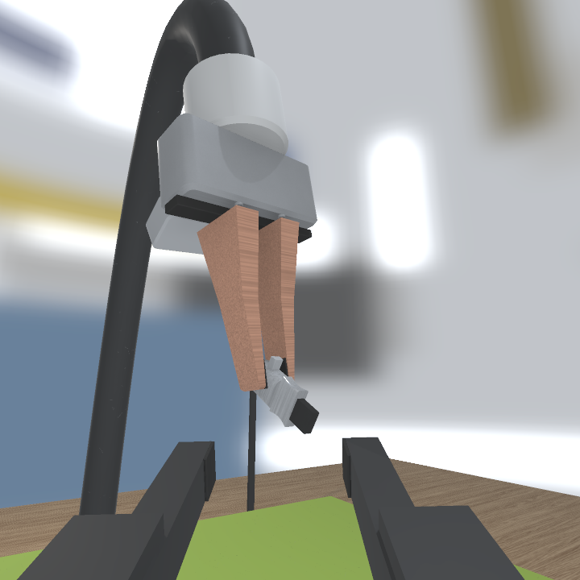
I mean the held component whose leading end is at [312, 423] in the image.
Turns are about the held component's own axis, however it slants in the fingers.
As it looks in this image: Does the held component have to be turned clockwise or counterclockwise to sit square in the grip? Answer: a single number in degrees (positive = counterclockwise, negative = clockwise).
5

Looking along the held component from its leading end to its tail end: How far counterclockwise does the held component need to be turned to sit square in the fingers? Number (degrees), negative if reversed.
5
